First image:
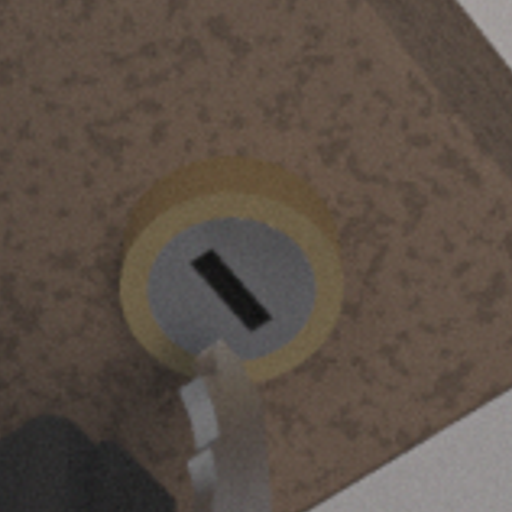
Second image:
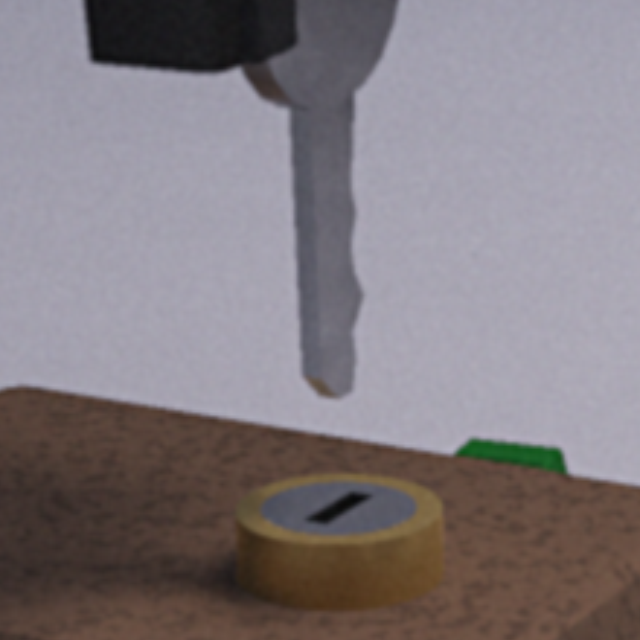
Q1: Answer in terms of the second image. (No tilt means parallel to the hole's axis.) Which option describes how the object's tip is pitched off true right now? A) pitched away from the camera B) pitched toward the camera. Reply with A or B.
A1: A
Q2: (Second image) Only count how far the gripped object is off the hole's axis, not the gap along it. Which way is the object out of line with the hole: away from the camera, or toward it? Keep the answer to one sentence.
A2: It is out of line away from the camera.
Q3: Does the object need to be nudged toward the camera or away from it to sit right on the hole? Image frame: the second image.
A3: Toward it
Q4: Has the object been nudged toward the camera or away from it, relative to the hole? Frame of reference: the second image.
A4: Away from it
